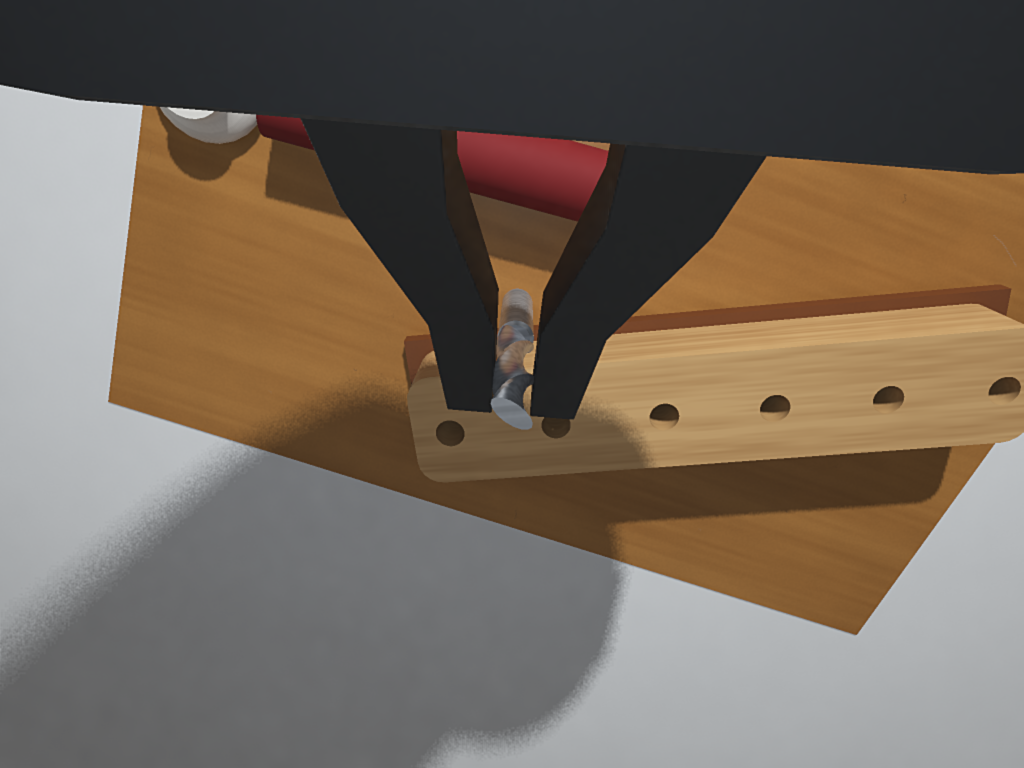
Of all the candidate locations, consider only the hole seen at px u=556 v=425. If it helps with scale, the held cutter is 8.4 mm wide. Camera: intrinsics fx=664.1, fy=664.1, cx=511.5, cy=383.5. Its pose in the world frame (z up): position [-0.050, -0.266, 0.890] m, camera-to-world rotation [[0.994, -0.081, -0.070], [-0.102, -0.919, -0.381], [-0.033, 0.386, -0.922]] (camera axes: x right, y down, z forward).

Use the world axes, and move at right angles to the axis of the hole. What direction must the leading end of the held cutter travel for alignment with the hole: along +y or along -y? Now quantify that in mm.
38.9 mm -y
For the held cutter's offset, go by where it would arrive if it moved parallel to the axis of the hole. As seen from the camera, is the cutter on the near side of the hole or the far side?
near
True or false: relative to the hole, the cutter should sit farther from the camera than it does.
True
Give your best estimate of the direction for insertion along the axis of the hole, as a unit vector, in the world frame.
[0.00, 0.00, -1.00]
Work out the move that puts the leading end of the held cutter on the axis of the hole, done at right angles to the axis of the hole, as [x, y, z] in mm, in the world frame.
[7.8, -38.9, 0.0]
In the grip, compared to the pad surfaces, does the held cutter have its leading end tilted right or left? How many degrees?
1 degree left
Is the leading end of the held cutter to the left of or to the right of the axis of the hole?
Left
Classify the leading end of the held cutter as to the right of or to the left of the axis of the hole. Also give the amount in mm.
11.0 mm left
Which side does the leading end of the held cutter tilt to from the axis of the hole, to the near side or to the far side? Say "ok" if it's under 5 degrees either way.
ok
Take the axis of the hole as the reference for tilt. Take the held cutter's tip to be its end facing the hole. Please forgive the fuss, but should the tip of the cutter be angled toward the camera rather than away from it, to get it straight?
Yes
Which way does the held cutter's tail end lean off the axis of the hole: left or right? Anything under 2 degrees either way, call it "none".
none
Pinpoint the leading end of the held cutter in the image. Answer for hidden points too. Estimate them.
(517, 302)
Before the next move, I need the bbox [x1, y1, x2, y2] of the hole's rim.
[541, 412, 570, 438]
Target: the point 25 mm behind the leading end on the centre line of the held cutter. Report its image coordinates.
(516, 327)
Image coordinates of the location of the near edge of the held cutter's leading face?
(517, 290)
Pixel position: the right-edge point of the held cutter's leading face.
(529, 302)
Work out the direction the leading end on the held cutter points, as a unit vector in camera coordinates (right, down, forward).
[0.02, -0.35, 0.94]
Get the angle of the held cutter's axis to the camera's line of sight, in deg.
14
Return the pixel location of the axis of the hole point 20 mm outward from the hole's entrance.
(558, 457)
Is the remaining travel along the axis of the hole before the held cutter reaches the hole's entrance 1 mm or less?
Yes
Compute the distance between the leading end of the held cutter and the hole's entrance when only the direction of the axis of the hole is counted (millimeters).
0.3
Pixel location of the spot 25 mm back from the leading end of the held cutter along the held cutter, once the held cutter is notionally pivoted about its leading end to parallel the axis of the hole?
(514, 330)
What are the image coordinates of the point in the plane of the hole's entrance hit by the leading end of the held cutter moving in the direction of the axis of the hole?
(517, 302)
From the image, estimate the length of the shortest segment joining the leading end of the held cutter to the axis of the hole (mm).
39.7
